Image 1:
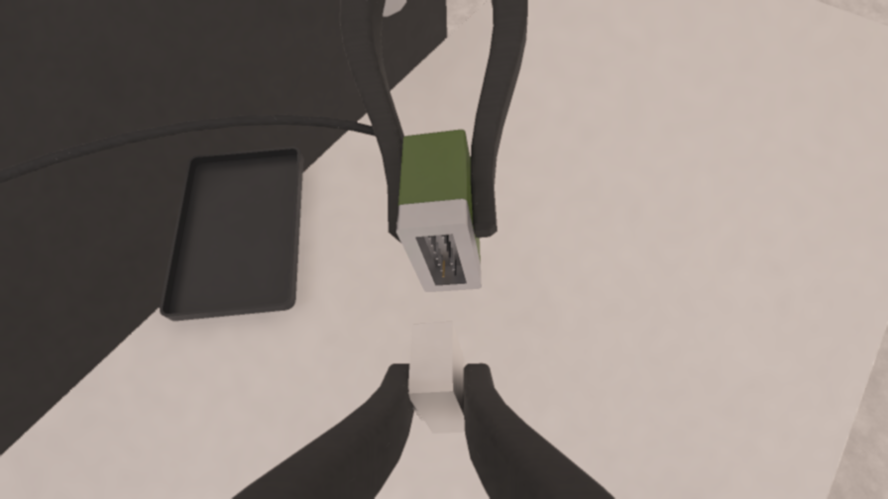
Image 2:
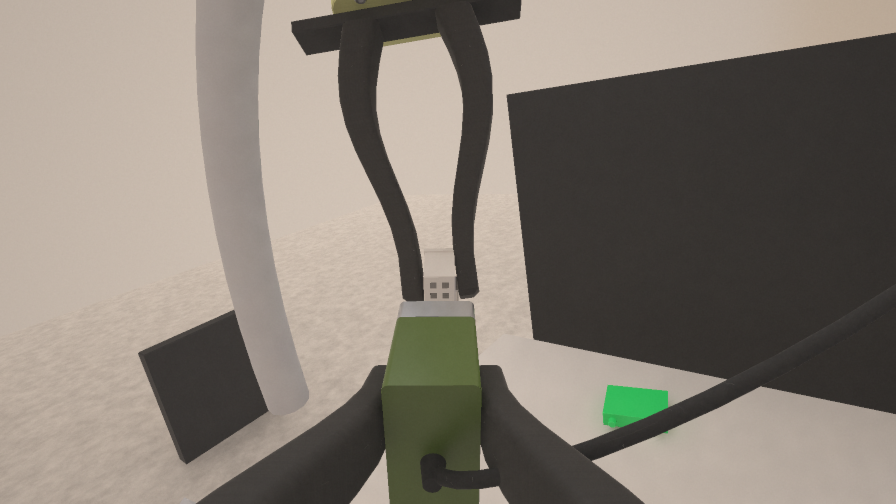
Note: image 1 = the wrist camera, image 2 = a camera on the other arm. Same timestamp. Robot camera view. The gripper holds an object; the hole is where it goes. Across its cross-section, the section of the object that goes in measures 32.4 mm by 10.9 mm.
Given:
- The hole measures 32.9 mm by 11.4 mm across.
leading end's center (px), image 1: [442, 348]
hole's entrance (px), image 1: [443, 262]
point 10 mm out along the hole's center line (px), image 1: [442, 289]
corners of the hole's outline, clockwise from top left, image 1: [414, 236], [452, 233], [467, 283], [435, 285]
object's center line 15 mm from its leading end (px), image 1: [441, 398]
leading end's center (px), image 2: [440, 315]
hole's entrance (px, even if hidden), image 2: [438, 364]
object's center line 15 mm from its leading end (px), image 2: [440, 292]
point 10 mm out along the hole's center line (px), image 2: [438, 345]
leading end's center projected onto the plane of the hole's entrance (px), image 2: [437, 364]
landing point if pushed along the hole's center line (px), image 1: [443, 262]
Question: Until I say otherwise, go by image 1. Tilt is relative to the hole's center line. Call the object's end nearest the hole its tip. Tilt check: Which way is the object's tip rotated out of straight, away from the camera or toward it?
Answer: The tip is rotated 6° away from the camera.
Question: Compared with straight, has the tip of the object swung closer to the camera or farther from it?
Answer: farther
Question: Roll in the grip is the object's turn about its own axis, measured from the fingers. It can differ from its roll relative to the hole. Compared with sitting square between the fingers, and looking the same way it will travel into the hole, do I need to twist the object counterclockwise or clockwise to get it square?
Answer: clockwise
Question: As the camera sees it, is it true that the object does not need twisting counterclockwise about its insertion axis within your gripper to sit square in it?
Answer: Yes
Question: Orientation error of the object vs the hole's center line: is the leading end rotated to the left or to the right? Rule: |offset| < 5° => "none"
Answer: none
